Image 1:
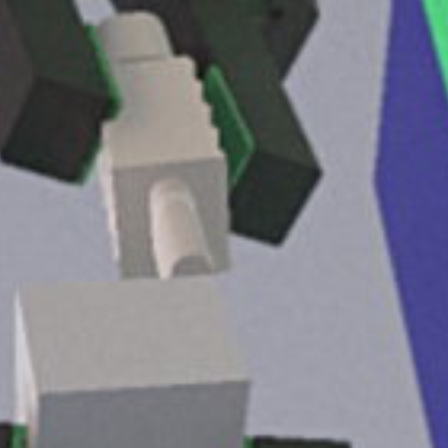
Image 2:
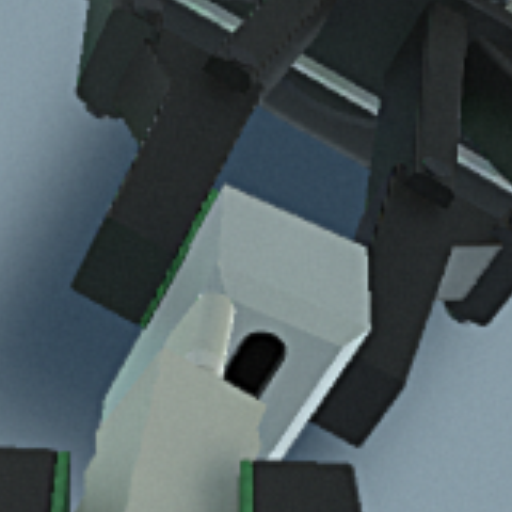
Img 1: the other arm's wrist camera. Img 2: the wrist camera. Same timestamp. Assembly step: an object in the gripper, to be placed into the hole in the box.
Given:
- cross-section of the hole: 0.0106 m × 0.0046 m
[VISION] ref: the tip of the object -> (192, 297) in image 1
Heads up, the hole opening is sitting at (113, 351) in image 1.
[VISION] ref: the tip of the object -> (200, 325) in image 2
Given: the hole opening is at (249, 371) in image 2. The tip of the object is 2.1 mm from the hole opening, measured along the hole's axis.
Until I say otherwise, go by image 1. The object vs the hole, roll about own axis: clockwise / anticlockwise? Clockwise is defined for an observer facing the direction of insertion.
clockwise
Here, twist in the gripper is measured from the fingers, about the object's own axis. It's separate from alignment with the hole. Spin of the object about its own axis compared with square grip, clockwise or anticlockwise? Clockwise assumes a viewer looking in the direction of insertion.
clockwise
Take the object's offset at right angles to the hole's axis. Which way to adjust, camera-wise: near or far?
Far.
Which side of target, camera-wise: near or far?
Near.
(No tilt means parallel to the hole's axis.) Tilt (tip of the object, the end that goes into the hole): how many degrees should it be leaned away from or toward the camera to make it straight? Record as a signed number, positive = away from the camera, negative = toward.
4.2°
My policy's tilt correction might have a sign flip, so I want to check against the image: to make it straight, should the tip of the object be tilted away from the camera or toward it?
The tip should be tilted away from the camera.
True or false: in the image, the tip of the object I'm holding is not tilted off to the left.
False
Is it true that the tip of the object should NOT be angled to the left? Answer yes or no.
yes
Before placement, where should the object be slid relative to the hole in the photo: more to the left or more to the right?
It should be slid more to the left.
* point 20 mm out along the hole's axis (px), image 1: (85, 243)
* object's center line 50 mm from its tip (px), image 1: (137, 91)
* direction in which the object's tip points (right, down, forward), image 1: [0.12, 0.62, -0.77]
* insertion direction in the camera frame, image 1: [0.18, 0.66, -0.73]
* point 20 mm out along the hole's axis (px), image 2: (243, 487)
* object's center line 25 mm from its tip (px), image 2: (166, 479)
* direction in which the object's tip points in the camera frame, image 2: [0.16, -0.70, 0.70]
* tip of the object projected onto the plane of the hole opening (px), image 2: (201, 314)
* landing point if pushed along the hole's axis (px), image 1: (196, 310)
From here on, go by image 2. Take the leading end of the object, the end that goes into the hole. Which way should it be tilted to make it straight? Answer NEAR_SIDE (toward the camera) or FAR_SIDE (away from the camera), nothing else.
FAR_SIDE
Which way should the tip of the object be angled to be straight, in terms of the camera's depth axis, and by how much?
Away from the camera, 1.9°
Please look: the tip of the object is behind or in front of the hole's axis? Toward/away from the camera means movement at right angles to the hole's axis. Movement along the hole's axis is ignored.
in front
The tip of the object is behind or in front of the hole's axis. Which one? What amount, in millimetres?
in front, 7.2 mm
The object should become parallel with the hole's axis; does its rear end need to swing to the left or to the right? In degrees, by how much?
right, 4.4 deg
